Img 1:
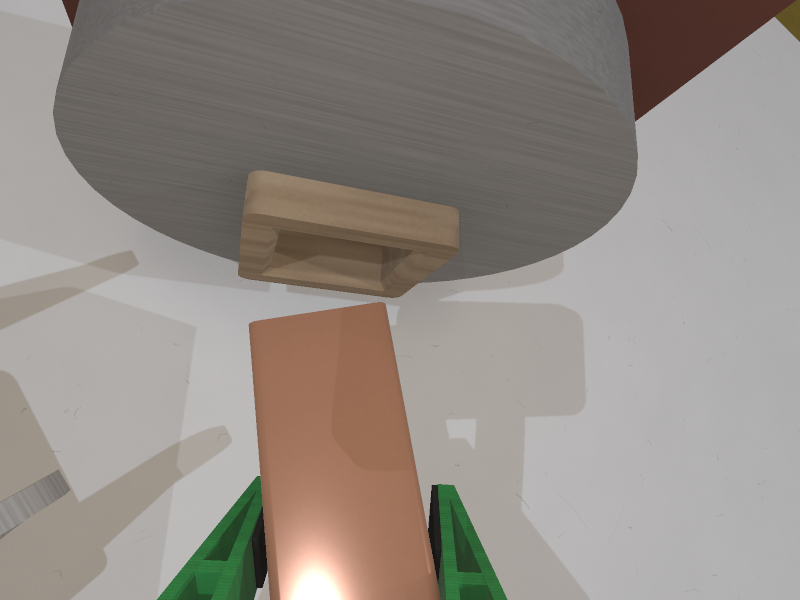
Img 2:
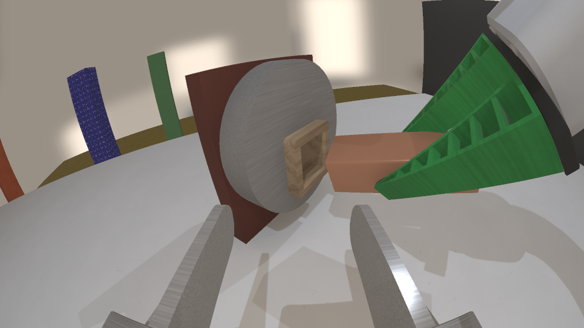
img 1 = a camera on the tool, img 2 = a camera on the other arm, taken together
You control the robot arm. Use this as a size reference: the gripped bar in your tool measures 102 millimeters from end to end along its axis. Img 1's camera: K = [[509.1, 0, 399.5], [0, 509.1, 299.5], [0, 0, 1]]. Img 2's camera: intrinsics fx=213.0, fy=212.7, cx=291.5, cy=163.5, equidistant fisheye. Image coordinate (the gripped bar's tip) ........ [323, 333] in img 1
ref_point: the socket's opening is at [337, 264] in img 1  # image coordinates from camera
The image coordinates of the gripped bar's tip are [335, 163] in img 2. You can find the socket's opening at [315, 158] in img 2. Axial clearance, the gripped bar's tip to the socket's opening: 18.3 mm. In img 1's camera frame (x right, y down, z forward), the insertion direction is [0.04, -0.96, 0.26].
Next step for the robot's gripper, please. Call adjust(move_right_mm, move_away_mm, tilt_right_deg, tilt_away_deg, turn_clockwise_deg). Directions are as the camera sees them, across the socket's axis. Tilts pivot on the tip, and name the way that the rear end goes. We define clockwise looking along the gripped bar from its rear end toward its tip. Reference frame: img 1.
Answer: adjust(2.0, 1.7, -12, 8, 15)

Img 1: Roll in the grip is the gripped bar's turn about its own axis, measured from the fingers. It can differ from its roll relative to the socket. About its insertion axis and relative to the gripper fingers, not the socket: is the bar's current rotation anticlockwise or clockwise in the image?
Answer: clockwise
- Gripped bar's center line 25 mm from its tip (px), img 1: [337, 438]
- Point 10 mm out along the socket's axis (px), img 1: [334, 302]
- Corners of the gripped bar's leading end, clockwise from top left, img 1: [246, 322], [386, 300], [383, 342], [272, 360]
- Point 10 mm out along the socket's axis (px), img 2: [326, 161]
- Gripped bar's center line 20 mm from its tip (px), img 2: [362, 163]
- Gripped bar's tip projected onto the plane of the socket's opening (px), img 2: [313, 158]
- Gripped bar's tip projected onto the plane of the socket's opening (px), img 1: [329, 261]

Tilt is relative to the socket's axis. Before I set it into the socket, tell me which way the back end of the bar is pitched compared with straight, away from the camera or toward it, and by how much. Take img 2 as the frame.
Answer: Away from the camera by 3°

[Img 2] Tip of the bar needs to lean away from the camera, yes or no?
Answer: Yes

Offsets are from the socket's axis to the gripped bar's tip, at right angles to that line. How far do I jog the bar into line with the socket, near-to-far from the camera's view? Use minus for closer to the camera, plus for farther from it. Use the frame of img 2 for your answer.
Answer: +2.6 mm
